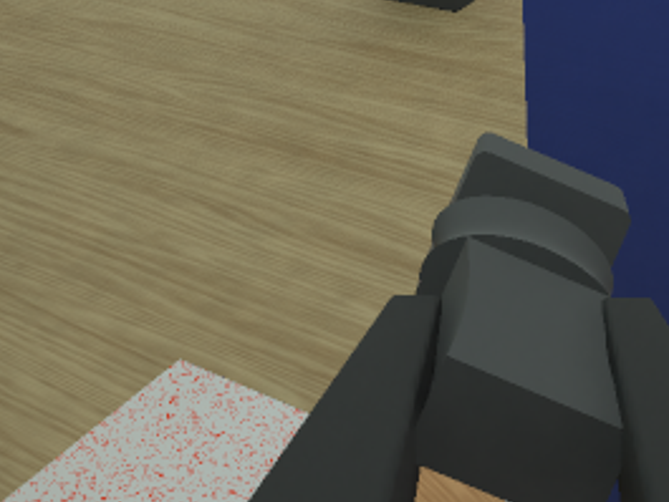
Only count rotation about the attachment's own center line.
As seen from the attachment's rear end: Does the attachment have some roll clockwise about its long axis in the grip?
yes
